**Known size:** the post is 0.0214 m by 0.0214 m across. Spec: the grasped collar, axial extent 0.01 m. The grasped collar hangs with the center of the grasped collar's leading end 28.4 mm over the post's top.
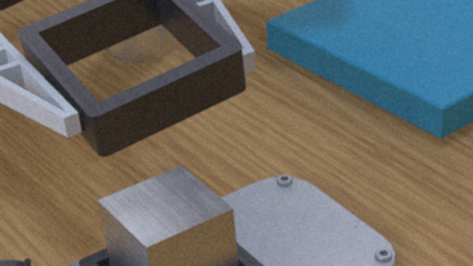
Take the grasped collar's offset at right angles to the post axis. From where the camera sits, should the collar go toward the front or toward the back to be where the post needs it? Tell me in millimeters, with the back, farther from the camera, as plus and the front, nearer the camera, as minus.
-3 mm
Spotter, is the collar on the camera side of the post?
No
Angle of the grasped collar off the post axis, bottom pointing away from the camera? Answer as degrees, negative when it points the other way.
10
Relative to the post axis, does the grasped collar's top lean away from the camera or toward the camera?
toward
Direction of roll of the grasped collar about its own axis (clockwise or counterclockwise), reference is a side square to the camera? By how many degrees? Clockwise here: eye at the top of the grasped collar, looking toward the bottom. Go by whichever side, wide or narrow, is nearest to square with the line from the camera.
counterclockwise, 21 degrees
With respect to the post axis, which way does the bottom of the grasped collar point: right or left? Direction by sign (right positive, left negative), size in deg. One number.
3
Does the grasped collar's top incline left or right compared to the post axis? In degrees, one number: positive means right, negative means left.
-3
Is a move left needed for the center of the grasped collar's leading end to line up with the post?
no
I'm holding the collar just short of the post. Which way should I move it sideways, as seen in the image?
Right.
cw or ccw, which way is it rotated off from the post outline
cw
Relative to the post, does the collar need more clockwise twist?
No.
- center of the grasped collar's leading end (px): [136, 80]
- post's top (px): [164, 204]
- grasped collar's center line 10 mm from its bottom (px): [128, 39]
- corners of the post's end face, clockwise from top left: [97, 200], [181, 165], [233, 208], [146, 247]
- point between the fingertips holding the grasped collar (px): [164, 92]
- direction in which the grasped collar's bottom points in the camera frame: [0.06, 0.63, 0.77]
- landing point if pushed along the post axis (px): [154, 197]
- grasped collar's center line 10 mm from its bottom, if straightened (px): [129, 34]
